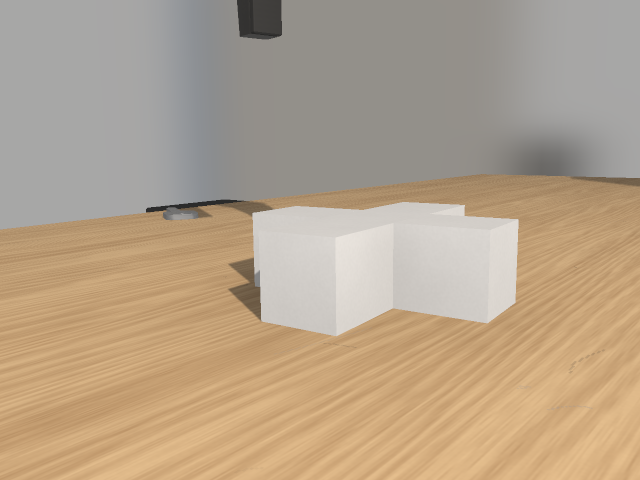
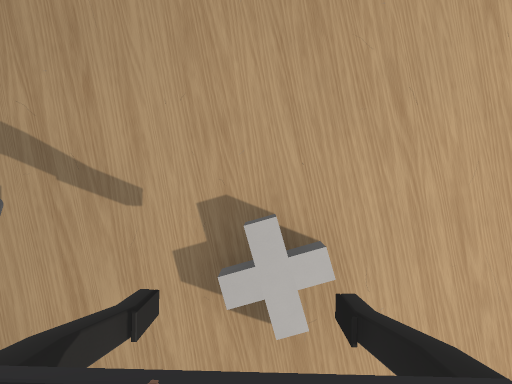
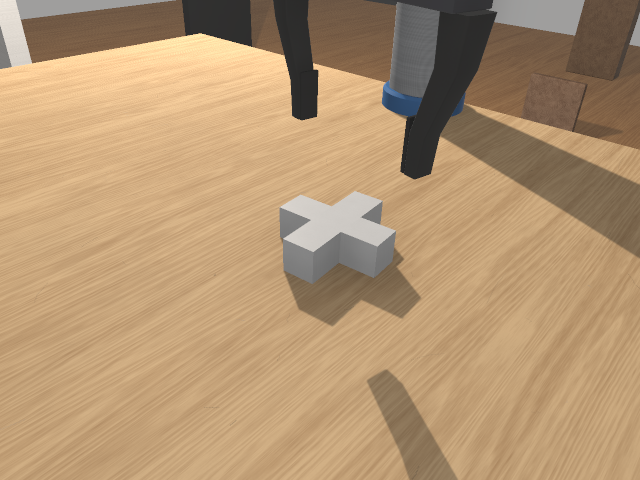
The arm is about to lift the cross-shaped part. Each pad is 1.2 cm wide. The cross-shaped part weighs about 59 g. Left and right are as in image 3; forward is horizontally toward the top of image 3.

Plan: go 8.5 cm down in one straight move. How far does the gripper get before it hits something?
About 5.9 cm
